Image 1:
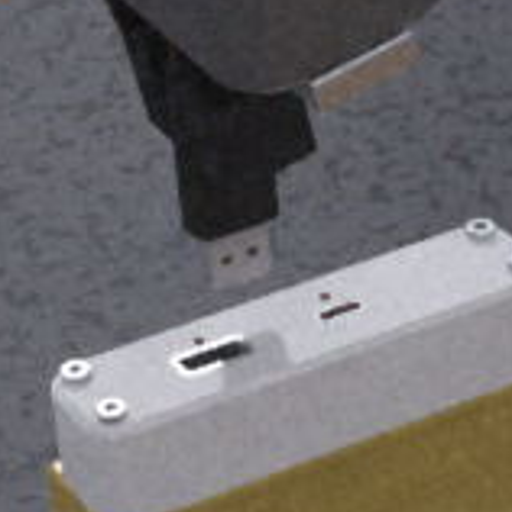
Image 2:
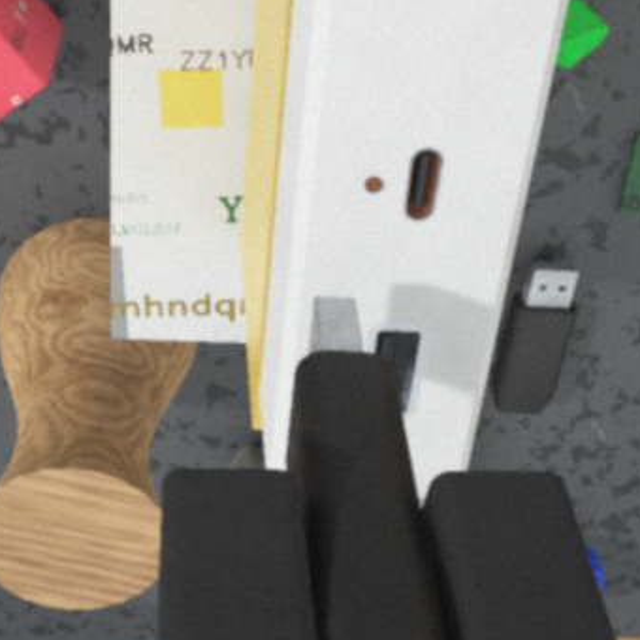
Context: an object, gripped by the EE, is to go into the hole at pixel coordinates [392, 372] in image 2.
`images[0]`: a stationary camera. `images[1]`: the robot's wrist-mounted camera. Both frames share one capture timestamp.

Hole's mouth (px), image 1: (213, 355)
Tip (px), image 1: (237, 277)
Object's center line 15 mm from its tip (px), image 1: (229, 206)
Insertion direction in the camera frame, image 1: [0.11, 0.85, 0.52]
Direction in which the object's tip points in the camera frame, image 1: [0.13, 0.87, 0.48]
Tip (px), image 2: (329, 339)
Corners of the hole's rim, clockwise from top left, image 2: (377, 329), (421, 331), (407, 413), (365, 412)
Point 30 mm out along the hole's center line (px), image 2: (442, 574)
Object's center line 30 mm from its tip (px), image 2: (354, 558)
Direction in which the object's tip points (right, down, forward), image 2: [0.06, -0.49, 0.87]
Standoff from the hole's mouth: 0.0078 m
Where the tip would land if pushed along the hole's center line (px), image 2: (322, 297)
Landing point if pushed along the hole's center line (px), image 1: (240, 313)
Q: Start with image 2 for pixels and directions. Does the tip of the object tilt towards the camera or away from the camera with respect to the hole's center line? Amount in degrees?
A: Away, 1°
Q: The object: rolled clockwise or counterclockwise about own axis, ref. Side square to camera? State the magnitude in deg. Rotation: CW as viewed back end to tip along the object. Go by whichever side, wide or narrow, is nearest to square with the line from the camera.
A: Clockwise, 11°
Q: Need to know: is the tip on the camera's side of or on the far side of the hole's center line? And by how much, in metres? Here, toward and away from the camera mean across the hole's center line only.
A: Camera's side, 0.0130 m
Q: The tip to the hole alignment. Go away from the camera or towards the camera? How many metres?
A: Away, 0.0130 m
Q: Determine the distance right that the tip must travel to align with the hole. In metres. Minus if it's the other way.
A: 0.0063
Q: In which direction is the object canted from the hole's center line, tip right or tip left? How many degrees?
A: Right, 2°
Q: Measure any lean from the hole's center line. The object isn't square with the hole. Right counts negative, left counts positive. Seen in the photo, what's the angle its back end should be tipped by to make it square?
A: -2°
